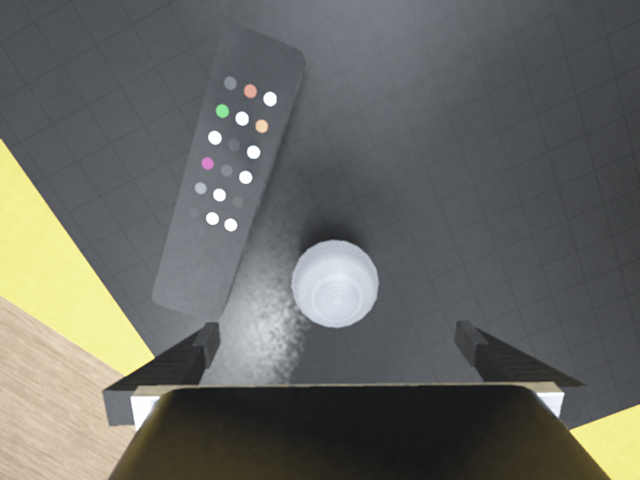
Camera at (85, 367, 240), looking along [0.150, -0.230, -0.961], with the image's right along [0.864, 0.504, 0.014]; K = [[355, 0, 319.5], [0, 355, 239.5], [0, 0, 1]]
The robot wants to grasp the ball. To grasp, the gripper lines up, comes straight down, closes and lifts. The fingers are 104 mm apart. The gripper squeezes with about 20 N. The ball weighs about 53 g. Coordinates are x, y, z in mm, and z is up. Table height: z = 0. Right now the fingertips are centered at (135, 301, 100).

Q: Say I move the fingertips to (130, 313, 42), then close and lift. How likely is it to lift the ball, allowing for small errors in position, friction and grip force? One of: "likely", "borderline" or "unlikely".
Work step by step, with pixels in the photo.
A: Open fingertips: (245, 262) and (421, 261)
Their height above the table: 42 mm
Way in: clear.
The fingers overlap it by 8 mm from their tips.
They meet a corner or a slope.
That's too steep for friction to hold.
Answer: unlikely

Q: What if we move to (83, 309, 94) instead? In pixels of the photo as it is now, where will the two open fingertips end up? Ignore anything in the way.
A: (122, 258) and (363, 257)

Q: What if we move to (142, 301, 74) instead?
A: (245, 311) and (445, 310)

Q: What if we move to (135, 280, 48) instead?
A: (227, 314) and (400, 313)

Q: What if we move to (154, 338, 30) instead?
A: (302, 240) and (470, 239)
